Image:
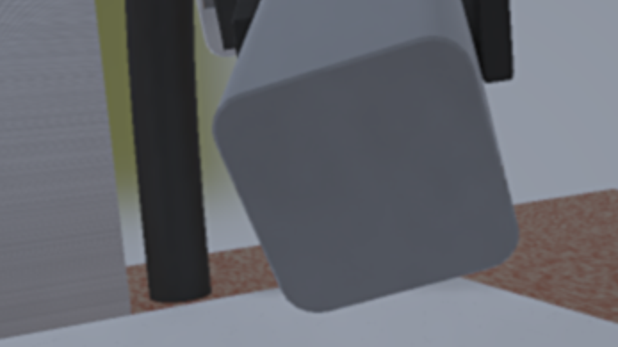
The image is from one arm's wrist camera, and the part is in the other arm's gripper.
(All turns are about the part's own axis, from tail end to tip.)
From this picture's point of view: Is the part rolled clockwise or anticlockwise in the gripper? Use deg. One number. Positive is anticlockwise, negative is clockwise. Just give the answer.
11

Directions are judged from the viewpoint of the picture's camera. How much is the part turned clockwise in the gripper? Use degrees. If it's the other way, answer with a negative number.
-11

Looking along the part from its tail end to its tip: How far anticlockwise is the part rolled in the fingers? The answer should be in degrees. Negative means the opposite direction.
-11

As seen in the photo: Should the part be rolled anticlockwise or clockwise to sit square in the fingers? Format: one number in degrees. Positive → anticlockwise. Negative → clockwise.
-11
